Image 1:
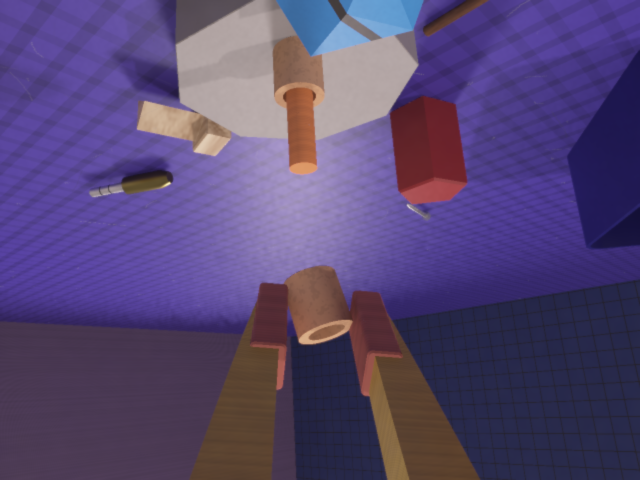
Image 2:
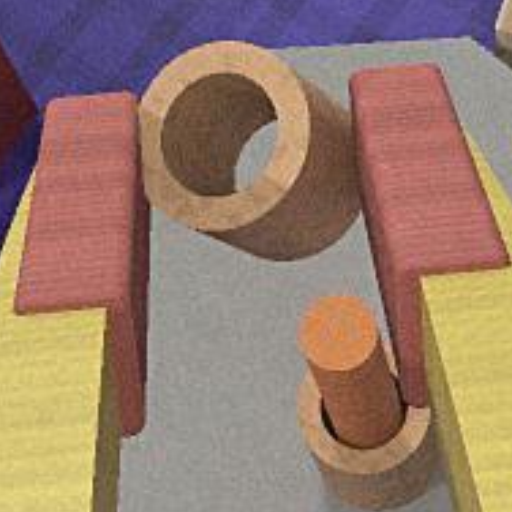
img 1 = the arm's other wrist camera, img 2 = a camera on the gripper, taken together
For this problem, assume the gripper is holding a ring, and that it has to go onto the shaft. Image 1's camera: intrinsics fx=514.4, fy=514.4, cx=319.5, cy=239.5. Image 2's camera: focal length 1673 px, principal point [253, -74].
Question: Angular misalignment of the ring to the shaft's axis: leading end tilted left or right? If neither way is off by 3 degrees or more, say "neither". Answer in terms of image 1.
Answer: left
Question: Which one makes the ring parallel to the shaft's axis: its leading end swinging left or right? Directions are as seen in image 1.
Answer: right
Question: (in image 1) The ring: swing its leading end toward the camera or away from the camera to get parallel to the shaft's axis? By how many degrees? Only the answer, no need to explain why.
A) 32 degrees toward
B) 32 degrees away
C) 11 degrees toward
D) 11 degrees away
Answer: C
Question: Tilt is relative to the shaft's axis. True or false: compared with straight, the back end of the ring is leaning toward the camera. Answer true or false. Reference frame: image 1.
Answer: true
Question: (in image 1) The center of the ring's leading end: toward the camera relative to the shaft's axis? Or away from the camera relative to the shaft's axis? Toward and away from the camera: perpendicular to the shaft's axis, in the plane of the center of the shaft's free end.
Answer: away
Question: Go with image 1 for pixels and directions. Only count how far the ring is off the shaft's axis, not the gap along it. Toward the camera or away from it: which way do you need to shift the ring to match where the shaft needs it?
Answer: Toward
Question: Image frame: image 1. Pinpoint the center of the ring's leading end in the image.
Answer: [308, 278]
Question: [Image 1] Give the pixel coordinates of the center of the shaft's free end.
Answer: [303, 168]
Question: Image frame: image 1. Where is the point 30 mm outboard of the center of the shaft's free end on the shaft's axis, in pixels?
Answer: [307, 246]
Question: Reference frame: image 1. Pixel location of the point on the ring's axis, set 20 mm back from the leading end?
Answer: [326, 330]
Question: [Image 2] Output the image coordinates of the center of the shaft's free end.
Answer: [338, 332]
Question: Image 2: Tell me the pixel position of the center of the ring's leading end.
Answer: [288, 174]
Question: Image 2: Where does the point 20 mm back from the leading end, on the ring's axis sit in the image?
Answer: [220, 135]
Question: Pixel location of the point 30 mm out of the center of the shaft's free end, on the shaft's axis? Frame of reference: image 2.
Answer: [306, 240]
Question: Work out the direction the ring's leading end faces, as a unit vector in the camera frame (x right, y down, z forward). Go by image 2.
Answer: [0.36, 0.33, 0.87]
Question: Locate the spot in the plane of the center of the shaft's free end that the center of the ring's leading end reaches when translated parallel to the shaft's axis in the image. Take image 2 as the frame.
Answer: [334, 308]
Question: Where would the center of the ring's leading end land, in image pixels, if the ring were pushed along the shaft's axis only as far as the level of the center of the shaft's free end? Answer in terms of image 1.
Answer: [303, 172]
